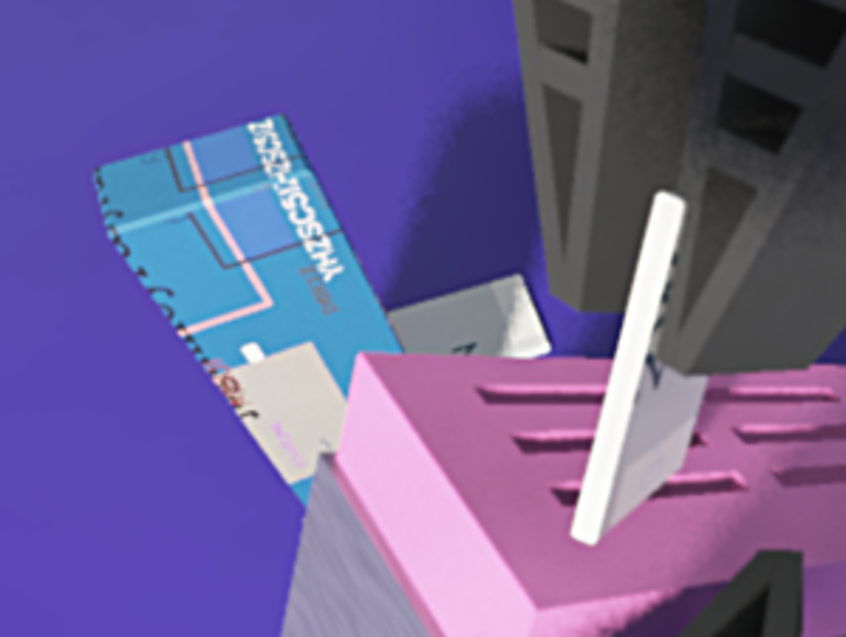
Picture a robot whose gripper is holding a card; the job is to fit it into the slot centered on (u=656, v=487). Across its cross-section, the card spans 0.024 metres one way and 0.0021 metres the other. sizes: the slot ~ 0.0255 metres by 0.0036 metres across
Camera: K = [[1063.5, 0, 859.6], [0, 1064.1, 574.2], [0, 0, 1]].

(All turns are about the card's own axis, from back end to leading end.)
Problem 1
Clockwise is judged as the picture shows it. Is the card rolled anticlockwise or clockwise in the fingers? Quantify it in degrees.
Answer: anticlockwise, 25°
